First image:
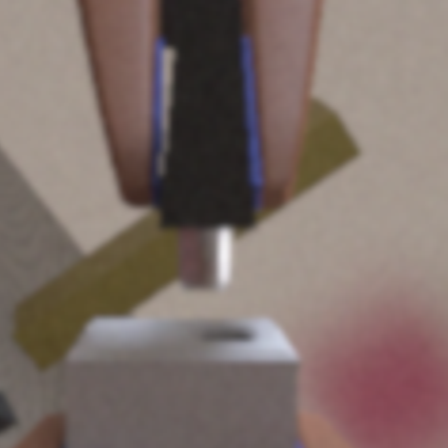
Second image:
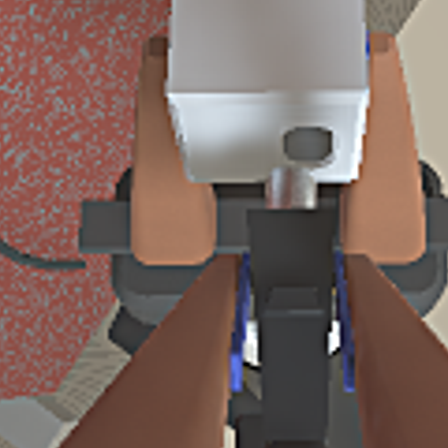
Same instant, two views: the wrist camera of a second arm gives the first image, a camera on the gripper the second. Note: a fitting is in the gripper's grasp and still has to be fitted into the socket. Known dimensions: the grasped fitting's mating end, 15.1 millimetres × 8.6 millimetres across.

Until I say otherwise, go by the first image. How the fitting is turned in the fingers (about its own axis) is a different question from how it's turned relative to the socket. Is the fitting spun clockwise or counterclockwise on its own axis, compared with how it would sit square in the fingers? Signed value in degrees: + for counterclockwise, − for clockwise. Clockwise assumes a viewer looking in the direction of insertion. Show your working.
Across its leading end, its midline runs from (181, 286) to (228, 286)
Square in the fingers, that would run from (181, 286) to (228, 286)
So it's rolled about 0°
Answer: 0

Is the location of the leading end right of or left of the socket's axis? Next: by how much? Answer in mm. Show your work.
Leading end at (204, 286), socket at (225, 333)
Gap along the axis ≈ 7.5 mm
Pushed straight in, it lands at (204, 332)
Its miss has a component of 21.2 px left
Scale that way ≈ 6.15 px/mm
Offset = 21.2 / 6.15 = 3.4 mm
Answer: Left, 3.4 mm

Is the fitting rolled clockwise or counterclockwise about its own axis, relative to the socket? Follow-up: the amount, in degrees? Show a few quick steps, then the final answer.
Across its leading end, its midline runs from (181, 286) to (228, 286)
Matched to the socket, that would run from (181, 286) to (228, 286)
So it's rolled about 0°
Answer: 0 degrees

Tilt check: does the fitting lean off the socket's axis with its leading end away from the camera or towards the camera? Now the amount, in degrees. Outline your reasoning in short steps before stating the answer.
If it were straight, the fitting would be seen about 84° from end-on
It's seen about 84° from end-on
Its back end leans 84 - 84 = 0°
Answer: 0 degrees
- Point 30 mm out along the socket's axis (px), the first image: (226, 146)
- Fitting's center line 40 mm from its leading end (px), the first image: (207, 34)
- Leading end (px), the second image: (290, 182)
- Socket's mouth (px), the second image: (308, 148)
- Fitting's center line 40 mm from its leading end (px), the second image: (295, 407)
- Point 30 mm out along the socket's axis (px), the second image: (311, 305)
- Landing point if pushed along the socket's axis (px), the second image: (289, 145)
